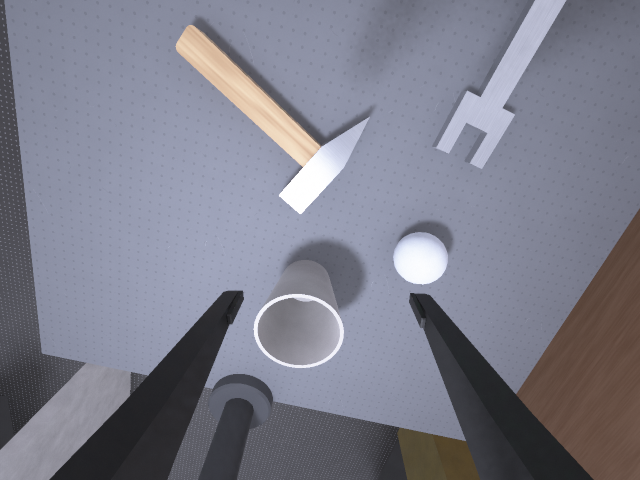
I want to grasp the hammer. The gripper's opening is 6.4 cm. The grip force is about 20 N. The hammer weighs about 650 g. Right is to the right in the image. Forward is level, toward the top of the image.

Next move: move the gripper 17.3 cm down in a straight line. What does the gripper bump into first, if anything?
Nothing
